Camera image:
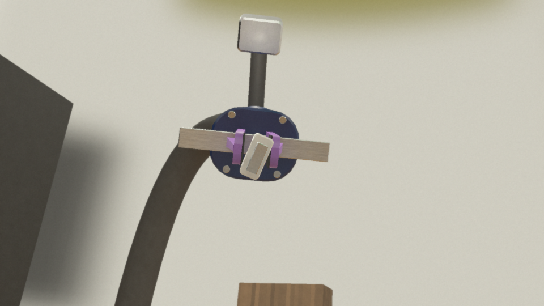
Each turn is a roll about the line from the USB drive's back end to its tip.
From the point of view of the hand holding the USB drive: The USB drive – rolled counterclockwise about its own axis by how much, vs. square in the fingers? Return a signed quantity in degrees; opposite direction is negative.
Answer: 18
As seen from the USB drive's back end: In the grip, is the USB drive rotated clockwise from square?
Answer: no
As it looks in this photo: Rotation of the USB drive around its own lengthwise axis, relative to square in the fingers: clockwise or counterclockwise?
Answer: clockwise
